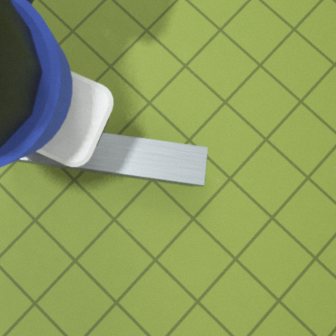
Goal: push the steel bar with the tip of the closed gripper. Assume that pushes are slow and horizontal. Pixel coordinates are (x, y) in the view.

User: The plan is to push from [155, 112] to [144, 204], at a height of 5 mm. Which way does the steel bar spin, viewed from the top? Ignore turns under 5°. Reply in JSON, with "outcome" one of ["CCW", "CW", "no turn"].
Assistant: {"outcome": "CW"}
